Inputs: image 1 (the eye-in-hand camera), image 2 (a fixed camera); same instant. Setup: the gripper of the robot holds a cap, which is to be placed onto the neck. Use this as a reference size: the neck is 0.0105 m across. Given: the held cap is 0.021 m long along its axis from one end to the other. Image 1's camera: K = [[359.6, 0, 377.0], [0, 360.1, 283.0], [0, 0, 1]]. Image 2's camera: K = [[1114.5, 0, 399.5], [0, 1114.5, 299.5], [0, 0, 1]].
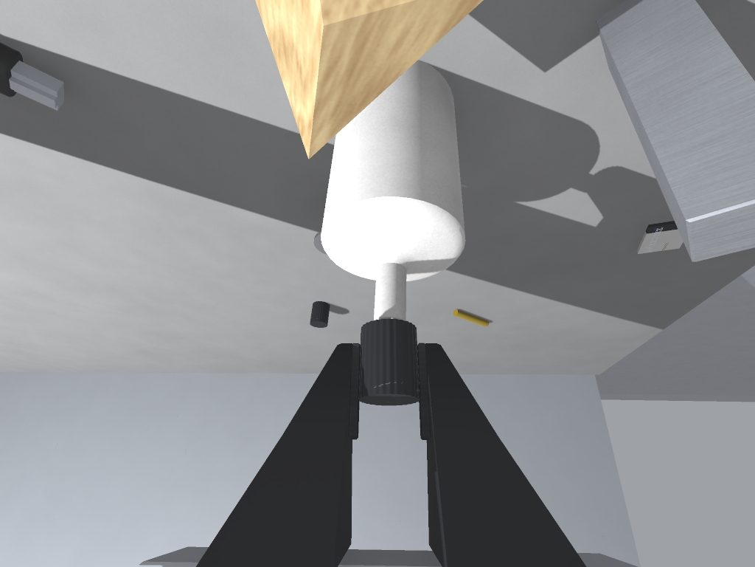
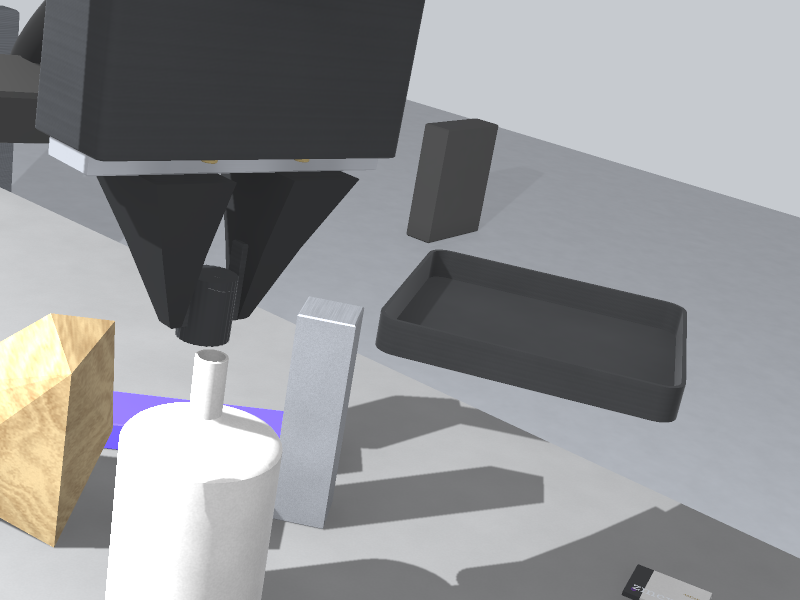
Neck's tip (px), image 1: (389, 322)
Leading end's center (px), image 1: (388, 329)
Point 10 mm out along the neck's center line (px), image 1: (388, 352)
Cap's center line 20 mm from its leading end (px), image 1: (389, 397)
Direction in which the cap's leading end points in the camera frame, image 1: [0.01, -0.88, 0.48]
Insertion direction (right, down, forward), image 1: [0.05, -0.88, 0.47]
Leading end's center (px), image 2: (202, 336)
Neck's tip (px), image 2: (212, 355)
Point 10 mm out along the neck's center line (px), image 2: (215, 326)
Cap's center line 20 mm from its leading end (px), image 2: (211, 276)
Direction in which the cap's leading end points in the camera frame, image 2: [-0.19, 0.93, 0.31]
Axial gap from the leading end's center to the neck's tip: 4 mm
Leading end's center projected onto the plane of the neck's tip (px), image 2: (200, 349)
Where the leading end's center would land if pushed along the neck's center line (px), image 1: (389, 315)
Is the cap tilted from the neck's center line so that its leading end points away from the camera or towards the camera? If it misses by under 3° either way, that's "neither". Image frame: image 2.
neither
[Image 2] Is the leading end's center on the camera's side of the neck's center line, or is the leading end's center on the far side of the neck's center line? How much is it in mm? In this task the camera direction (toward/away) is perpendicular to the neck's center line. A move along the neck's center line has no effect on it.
Far side, 4 mm
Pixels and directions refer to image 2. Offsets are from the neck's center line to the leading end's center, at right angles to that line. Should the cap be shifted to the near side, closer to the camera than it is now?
Yes
